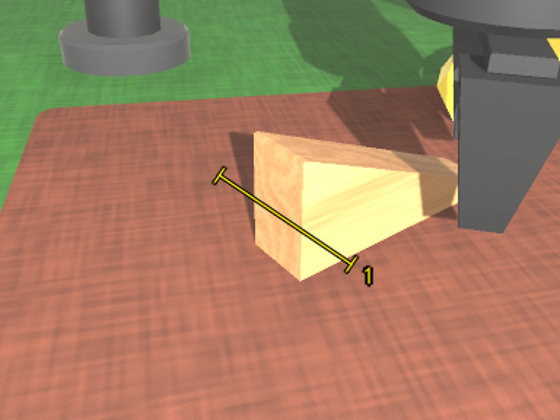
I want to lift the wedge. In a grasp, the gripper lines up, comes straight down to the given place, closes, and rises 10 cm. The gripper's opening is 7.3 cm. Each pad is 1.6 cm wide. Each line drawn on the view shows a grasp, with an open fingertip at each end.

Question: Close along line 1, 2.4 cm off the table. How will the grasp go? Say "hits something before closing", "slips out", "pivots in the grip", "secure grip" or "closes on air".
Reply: secure grip
